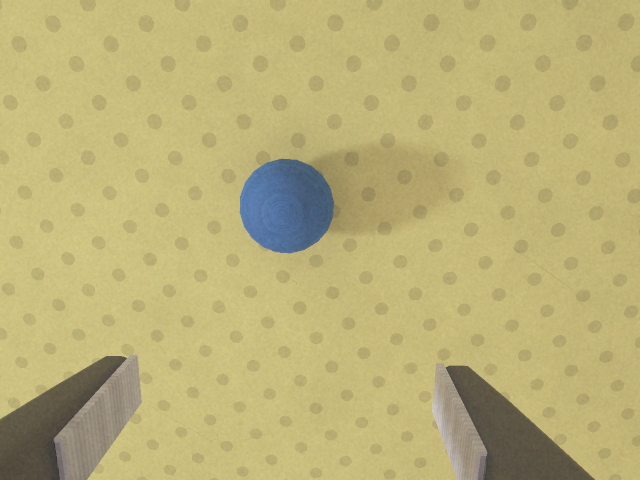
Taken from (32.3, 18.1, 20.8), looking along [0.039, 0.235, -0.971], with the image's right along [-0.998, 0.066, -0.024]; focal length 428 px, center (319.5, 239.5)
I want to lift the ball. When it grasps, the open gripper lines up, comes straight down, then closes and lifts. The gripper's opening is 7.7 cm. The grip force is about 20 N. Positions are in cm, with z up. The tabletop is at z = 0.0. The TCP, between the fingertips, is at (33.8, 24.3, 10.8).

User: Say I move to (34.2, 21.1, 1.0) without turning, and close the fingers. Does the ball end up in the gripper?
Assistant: Yes

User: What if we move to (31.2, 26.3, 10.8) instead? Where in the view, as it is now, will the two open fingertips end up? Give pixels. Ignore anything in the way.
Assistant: (247, 440) and (532, 449)

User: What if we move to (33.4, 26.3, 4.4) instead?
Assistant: (224, 336) and (409, 341)
